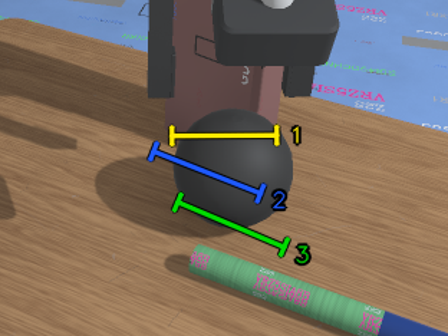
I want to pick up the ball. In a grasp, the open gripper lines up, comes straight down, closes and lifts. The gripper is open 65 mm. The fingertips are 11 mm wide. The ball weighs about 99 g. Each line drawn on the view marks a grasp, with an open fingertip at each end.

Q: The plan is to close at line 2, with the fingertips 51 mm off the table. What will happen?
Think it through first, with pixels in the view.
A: Open fingertips: (153, 151) and (260, 193)
Way in: clear.
The fingers overlap it by 4 mm from their tips.
They only catch its edge, so the first finger pushes it aside.
Answer: A finger catches its edge, and pushes it aside.
